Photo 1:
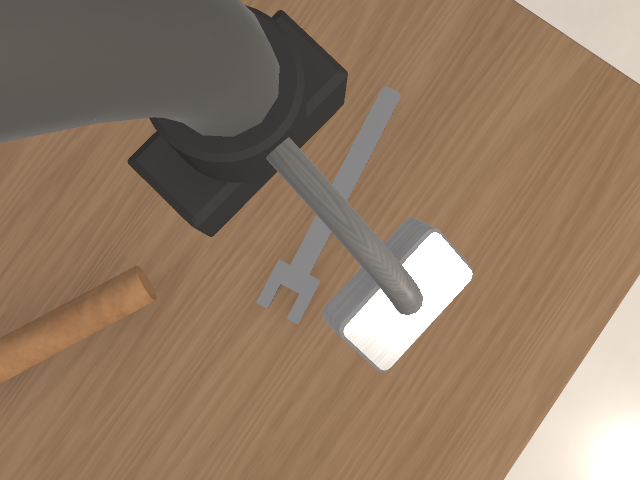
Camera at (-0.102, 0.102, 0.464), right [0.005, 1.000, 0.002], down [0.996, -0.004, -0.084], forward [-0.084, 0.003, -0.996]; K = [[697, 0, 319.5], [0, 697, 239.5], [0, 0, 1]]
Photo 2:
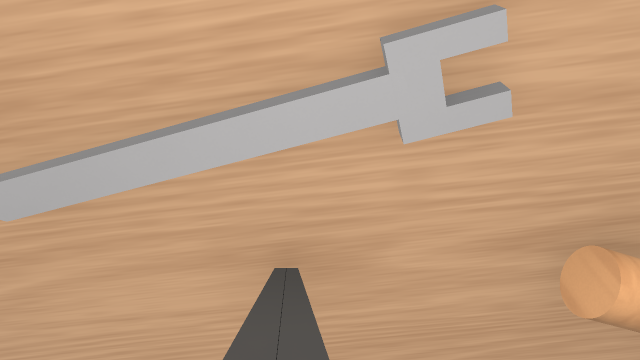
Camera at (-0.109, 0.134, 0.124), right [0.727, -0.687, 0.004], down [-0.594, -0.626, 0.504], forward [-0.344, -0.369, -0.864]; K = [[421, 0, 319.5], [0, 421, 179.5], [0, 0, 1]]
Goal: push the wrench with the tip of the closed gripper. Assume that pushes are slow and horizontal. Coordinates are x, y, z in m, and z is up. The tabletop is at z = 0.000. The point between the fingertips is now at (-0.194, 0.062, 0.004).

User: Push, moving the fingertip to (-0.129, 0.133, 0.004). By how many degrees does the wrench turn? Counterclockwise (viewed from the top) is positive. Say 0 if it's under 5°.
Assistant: 17

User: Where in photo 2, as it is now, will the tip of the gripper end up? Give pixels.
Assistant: (267, 1)
